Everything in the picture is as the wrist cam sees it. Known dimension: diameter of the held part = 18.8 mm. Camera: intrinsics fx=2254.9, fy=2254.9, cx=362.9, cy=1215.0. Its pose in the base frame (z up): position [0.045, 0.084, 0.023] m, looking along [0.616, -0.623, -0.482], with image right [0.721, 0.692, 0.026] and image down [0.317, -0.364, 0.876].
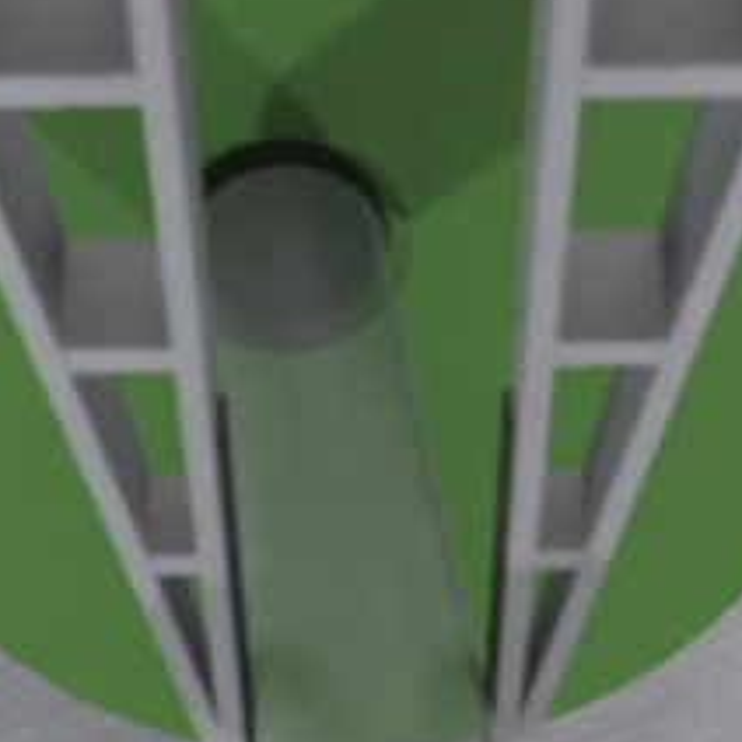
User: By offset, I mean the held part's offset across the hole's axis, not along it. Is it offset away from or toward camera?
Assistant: Toward
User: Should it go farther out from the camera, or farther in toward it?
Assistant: Farther out from the camera, 4.1 mm.
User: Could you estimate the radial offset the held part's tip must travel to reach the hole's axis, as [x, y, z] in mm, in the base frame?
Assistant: [3.2, -2.6, 0.0]
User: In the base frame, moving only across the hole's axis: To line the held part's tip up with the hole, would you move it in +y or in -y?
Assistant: -y
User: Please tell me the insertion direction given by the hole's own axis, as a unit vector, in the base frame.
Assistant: [0.00, 0.00, -1.00]
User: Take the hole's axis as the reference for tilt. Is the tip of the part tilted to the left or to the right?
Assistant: The tip is tilted to the left.
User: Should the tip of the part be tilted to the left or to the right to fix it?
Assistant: The tip should be tilted to the right.
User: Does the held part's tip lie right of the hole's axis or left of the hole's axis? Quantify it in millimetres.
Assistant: 0.6 mm left
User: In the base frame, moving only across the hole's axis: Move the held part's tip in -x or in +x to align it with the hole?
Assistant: +x
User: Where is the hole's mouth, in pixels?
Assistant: [284, 247]
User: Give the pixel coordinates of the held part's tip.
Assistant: [278, 248]
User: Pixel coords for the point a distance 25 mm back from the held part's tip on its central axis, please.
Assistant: [317, 445]
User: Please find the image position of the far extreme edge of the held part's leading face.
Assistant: [279, 323]
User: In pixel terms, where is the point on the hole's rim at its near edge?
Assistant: [283, 151]
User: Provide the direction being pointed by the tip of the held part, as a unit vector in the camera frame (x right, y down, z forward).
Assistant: [-0.15, -0.88, 0.45]
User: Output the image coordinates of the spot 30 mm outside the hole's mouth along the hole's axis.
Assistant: [287, 475]
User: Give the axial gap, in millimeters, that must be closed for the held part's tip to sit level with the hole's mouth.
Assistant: 5.3 mm
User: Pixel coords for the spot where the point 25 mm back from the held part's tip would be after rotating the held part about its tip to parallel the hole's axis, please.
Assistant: [280, 442]
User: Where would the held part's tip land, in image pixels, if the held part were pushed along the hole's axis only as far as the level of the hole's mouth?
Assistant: [277, 210]
